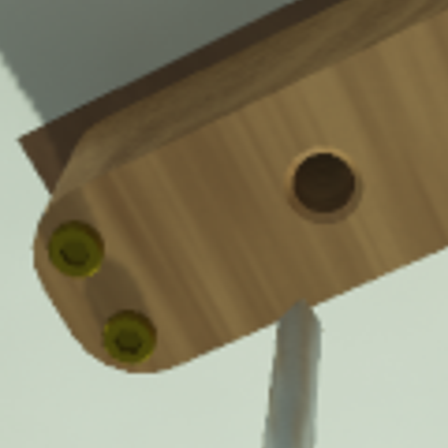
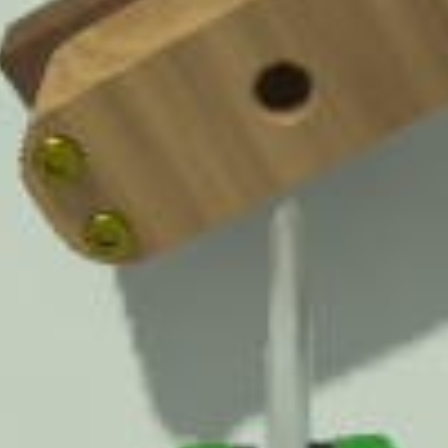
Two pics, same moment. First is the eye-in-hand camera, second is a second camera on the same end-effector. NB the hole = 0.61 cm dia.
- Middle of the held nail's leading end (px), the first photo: [302, 301]
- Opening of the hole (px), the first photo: [323, 186]
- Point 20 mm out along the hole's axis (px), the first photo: [317, 265]
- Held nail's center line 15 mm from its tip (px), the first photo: [294, 383]
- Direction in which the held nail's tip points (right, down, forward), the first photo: [0.00, -0.56, 0.83]
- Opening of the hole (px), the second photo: [283, 92]
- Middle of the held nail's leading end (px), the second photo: [291, 199]
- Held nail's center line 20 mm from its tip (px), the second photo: [289, 295]
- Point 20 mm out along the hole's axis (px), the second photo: [281, 166]
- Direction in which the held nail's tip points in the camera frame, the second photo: [0.02, -0.54, 0.84]
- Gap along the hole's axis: 27.8 mm
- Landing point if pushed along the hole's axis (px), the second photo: [292, 92]
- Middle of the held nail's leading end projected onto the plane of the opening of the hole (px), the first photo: [312, 185]
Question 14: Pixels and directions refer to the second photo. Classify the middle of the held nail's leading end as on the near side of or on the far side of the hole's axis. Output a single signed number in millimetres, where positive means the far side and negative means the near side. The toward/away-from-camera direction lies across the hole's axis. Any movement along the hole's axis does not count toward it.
0.0
